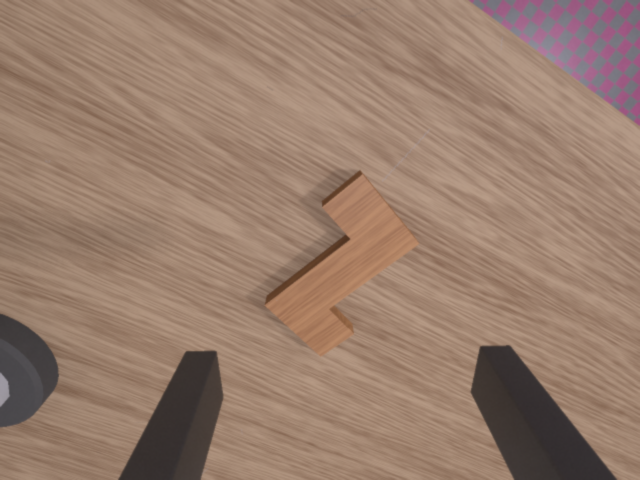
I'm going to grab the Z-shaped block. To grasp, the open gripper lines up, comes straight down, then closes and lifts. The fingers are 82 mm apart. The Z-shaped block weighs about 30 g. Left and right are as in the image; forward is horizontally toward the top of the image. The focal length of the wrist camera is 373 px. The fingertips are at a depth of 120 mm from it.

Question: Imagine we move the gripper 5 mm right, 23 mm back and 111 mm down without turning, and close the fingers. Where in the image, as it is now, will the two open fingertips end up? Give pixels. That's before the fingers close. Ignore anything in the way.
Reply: (274, 272) and (406, 270)

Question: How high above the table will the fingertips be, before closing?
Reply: 8 mm

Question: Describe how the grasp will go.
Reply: It's held firmly, and lifts cleanly.

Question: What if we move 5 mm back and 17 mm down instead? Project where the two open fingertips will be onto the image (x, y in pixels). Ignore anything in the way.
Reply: (232, 353) and (454, 348)

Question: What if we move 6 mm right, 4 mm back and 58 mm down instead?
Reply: (263, 290) and (437, 287)

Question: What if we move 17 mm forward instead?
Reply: (214, 330) and (484, 326)

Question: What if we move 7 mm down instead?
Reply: (225, 360) and (466, 355)

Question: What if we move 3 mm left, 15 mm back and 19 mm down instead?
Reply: (228, 369) and (441, 365)

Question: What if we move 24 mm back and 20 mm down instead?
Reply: (238, 384) and (445, 380)

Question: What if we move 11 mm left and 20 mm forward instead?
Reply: (177, 324) and (451, 319)

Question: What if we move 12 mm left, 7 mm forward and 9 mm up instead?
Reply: (171, 379) and (452, 373)
